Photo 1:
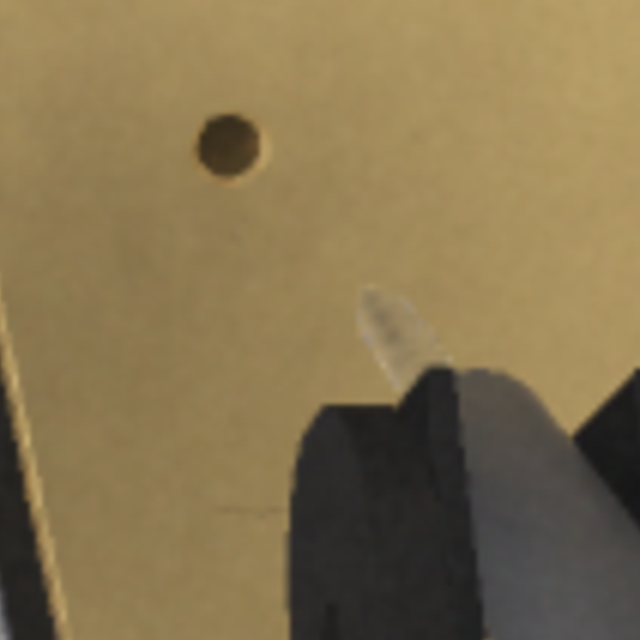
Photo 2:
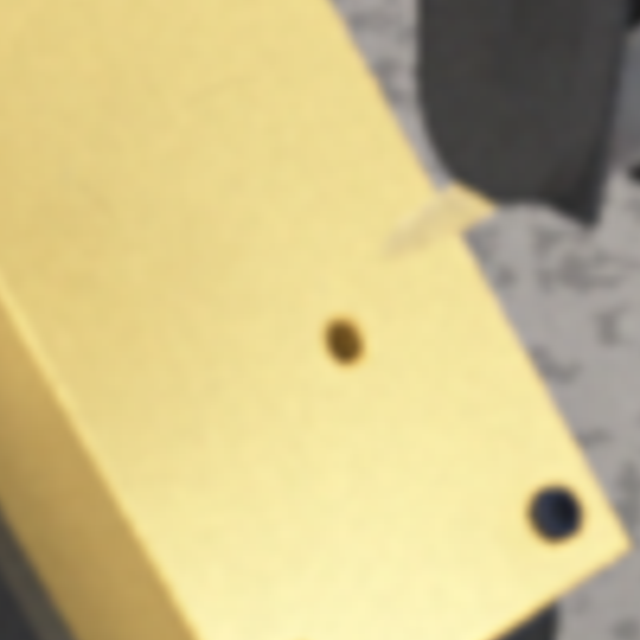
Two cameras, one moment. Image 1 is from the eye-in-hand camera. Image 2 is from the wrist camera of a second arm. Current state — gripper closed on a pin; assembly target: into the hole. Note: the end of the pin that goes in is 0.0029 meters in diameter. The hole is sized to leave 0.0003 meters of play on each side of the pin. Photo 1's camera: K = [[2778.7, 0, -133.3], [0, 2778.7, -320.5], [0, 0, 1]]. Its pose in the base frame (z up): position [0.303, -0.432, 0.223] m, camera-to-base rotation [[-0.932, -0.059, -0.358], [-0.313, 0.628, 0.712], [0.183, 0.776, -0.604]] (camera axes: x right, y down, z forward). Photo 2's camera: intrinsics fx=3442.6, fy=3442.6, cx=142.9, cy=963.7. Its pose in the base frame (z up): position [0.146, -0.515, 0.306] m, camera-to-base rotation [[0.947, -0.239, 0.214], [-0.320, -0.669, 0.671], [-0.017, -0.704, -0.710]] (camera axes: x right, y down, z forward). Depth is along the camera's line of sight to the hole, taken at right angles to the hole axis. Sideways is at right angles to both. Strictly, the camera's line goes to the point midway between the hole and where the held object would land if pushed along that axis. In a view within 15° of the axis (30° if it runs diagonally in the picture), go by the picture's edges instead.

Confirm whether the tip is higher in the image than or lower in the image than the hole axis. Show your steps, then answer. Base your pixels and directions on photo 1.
Tip at (364, 287), hole at (230, 148)
Gap along the axis ≈ 13.1 mm
Pushed straight in, it lands at (308, 203)
Its miss has a component of 56.2 px toward the bottom of the picture
Scale that way ≈ 17.55 px/mm
Offset = 56.2 / 17.55 = 3.2 mm
=> lower
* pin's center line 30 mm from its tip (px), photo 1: (542, 552)
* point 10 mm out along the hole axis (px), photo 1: (267, 207)
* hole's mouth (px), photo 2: (347, 340)
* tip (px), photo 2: (379, 256)
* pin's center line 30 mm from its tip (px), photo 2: (626, 104)
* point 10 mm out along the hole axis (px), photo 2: (418, 299)
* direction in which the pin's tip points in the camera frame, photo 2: [-0.47, 0.15, 0.87]
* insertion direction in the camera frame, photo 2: [-0.47, 0.14, 0.87]
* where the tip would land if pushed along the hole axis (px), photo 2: (286, 313)
